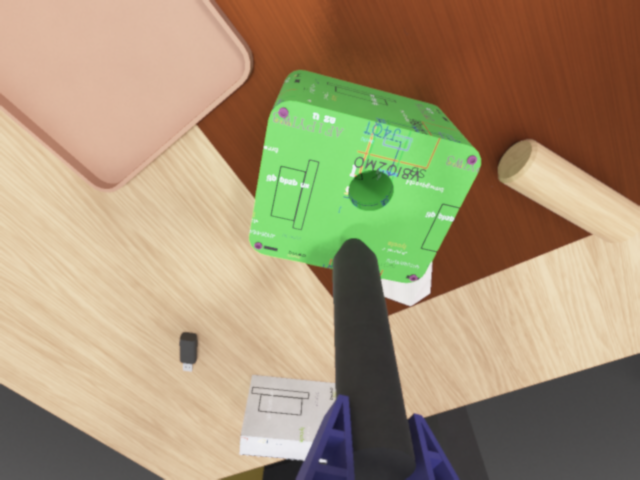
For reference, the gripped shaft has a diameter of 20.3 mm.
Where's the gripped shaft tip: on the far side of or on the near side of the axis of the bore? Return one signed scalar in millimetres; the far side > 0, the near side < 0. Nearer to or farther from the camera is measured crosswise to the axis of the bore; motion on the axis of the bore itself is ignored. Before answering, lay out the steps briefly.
Tip at [353, 247], bore at [370, 191]
Gap along the axis ≈ 14.2 mm
Pushed straight in, it lands at [351, 231]
Its miss has a component of 36.8 px to the far side
Scale that way ≈ 1.78 px/mm
Offset = 36.8 / 1.78 = 20.7 mm
So: 20.7
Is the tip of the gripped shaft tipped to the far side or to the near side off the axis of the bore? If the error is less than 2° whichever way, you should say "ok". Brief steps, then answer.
Tip at [353, 247]
50 mm back along its center line: [361, 327]
If it were straight, that would be at [361, 327]
The difference has a component of 0.3 px to the far side
At about 1.93 px/mm, that's 0.3 / 1.93 = 0.2 mm
Its back end leans asin(0.2 / 50) = 0° that way
So: ok
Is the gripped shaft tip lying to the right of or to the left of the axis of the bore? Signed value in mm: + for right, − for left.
-11.8
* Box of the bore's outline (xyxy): [347, 169, 394, 211]
